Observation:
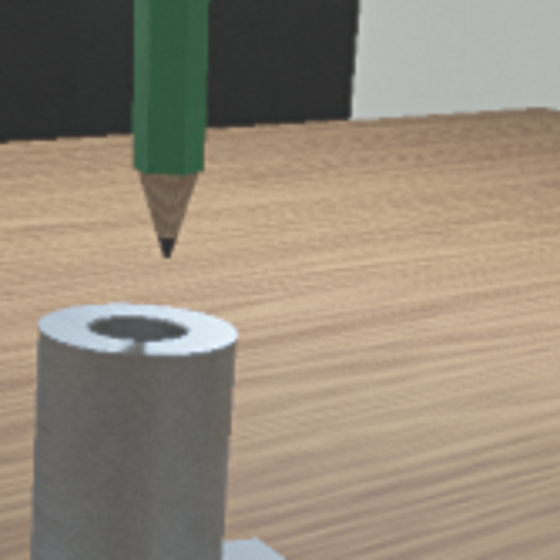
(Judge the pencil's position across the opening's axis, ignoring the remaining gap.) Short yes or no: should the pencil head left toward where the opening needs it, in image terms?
Yes
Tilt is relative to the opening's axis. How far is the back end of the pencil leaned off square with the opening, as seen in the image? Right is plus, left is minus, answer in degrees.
-2°
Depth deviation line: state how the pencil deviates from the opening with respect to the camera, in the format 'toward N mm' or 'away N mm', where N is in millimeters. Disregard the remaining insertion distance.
away 9.9 mm
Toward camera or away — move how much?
9.9 mm toward the camera.
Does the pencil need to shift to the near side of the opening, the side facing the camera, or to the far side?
near
